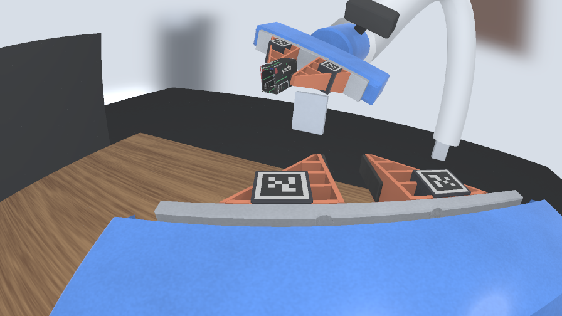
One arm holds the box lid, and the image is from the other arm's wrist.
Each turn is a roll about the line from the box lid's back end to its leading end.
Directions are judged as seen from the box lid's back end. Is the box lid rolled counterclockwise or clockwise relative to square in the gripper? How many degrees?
clockwise, 18 deg
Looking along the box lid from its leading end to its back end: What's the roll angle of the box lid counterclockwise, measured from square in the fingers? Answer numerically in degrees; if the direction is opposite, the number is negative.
+18
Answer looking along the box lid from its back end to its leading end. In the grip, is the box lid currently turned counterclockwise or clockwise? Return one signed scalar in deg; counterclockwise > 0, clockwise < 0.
-18
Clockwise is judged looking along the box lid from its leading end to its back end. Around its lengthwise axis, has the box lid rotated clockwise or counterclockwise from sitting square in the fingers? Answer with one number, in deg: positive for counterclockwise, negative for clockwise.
+18
